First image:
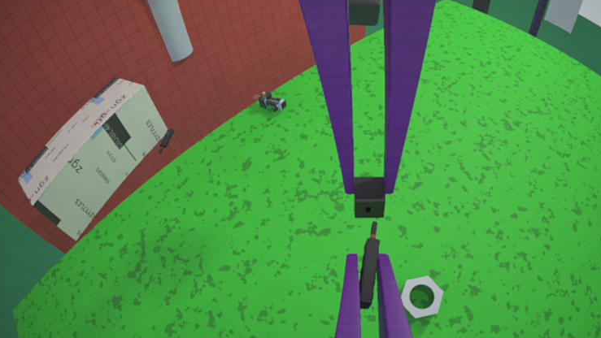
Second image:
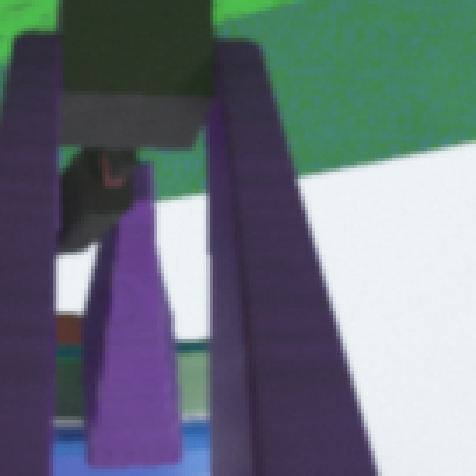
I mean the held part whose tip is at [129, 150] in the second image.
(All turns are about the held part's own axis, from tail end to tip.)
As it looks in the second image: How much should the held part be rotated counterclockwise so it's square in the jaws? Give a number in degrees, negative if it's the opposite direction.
-5

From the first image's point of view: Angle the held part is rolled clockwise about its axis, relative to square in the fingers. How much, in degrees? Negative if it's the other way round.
5
